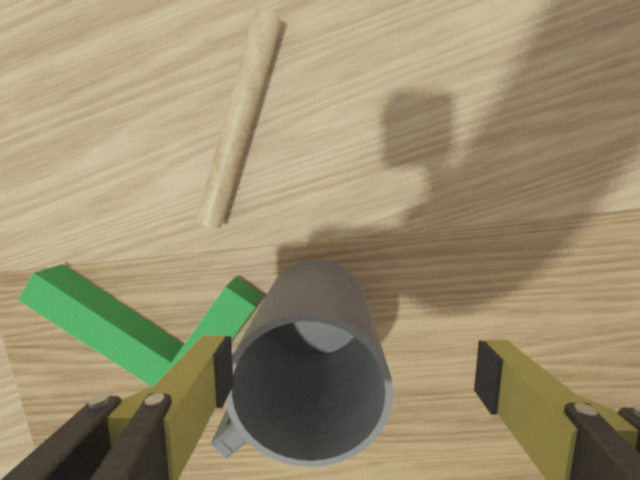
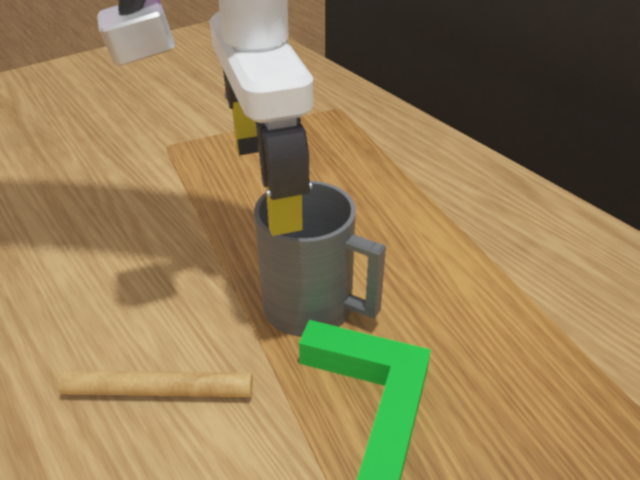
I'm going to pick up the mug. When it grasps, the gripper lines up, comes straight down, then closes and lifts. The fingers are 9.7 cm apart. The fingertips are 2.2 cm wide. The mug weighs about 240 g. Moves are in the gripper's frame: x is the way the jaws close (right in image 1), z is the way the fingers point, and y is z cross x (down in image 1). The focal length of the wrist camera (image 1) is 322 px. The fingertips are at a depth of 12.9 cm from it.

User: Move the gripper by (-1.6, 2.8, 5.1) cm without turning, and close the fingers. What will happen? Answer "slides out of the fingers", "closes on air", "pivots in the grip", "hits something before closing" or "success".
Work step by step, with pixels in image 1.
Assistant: Open fingertips: (233, 356) and (402, 359)
Their height above the table: 6.6 cm
Way in: clear.
The fingers overlap it by 3.6 cm from their tips.
Width at the pads: 7.7 cm
Once gripped, the pads press on it head-on.
Weight: about 240 g
Center of mass: (306, 341), 0.4 cm horizontally from the middle of where it's gripped
The pads can hold that.
Answer: success

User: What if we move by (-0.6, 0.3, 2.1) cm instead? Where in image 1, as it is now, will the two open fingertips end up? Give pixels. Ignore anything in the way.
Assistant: (232, 342) and (440, 346)

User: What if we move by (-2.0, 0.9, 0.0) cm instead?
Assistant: (186, 378) and (424, 383)

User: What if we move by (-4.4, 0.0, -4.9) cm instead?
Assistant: (9, 459) and (385, 470)

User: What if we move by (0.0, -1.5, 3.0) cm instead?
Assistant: (249, 298) and (450, 301)

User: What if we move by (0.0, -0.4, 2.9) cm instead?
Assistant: (250, 320) and (449, 323)

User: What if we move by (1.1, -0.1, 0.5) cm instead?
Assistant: (262, 353) and (497, 357)

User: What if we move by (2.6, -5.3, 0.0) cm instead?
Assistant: (295, 231) and (560, 233)

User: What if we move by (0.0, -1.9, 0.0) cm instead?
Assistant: (230, 316) and (479, 320)
